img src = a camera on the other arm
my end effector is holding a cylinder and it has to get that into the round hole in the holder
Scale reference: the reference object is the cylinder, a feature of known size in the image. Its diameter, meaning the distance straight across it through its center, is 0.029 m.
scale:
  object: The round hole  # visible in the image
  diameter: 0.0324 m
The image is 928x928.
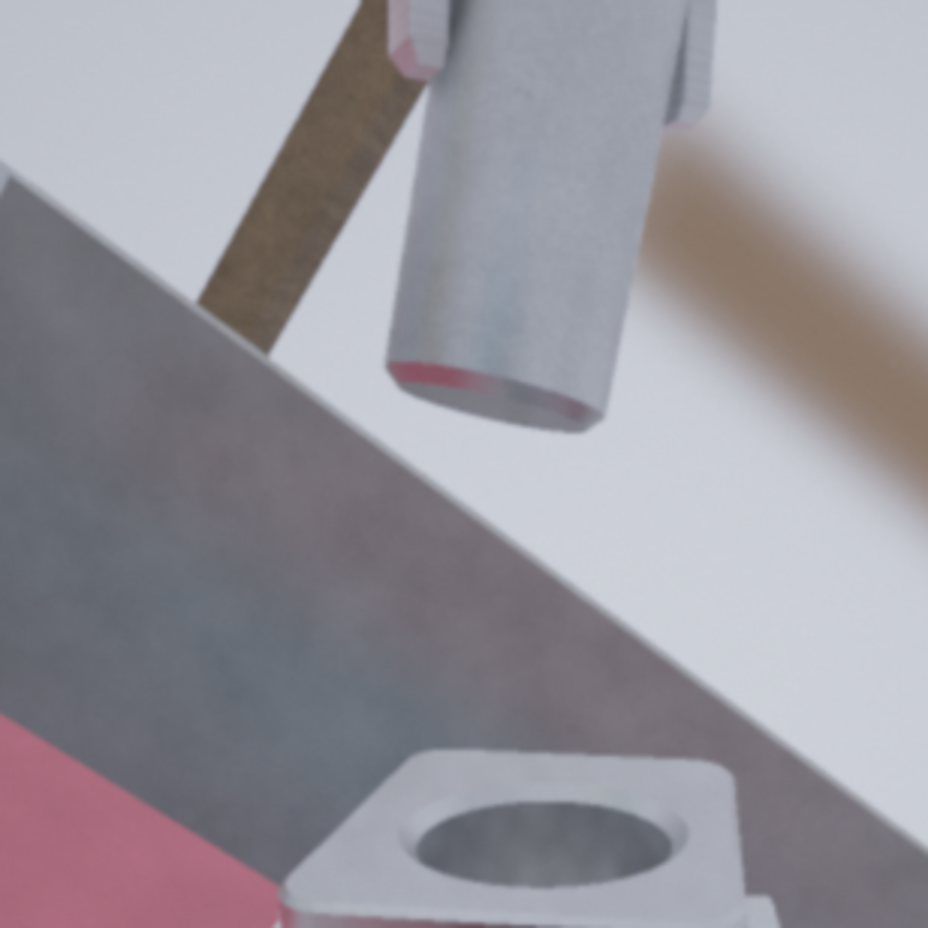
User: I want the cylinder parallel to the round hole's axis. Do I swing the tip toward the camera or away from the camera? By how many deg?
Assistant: Away, 5°
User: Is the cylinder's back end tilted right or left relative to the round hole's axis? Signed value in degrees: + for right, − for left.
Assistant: 11
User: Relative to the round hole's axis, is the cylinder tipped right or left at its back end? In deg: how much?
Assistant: Right, 11°
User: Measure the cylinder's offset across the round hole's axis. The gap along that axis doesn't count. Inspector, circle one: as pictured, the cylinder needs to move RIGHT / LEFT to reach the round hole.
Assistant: Right
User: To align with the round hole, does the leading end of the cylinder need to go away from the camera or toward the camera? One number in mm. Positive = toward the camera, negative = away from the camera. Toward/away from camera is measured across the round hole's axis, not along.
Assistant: 18.1
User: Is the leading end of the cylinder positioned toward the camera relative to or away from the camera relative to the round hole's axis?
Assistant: Away
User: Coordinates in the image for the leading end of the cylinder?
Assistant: (493,409)
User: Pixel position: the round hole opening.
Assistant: (545,828)
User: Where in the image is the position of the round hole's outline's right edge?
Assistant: (671,826)
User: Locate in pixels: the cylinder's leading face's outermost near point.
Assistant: (492,395)
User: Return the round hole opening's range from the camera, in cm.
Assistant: 12.4 cm
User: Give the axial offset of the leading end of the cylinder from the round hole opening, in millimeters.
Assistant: 51.3 mm
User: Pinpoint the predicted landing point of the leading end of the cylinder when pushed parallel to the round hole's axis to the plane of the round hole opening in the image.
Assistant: (498,783)
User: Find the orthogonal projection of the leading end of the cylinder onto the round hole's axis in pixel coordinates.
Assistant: (546,402)
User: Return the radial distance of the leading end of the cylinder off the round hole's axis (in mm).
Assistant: 19.1 mm
